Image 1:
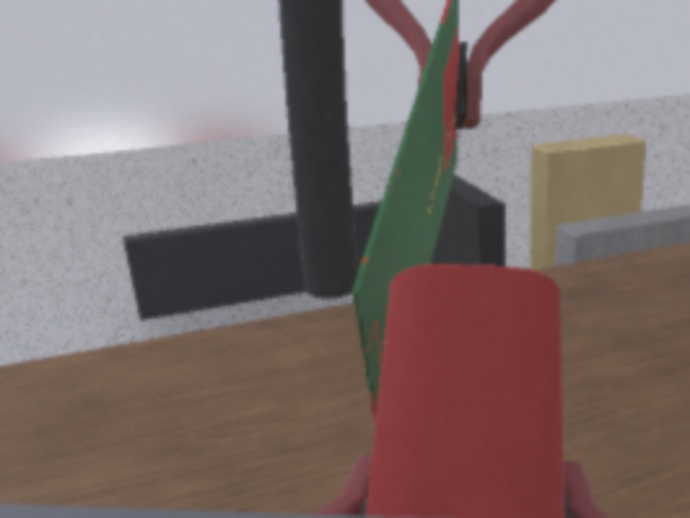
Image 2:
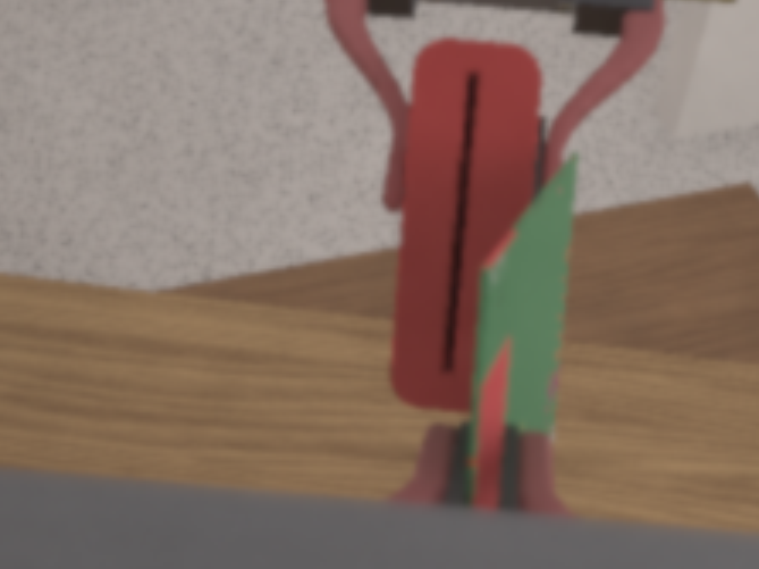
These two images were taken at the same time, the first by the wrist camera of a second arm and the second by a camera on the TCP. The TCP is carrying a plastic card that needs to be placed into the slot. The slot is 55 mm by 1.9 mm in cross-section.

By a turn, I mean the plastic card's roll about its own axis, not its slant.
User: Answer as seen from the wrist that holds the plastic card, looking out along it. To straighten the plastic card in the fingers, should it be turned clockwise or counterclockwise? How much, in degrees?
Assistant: 0.2 degrees clockwise
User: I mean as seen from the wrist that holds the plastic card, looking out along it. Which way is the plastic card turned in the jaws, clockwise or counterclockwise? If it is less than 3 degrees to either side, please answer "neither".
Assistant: neither
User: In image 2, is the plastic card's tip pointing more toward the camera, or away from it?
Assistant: Away
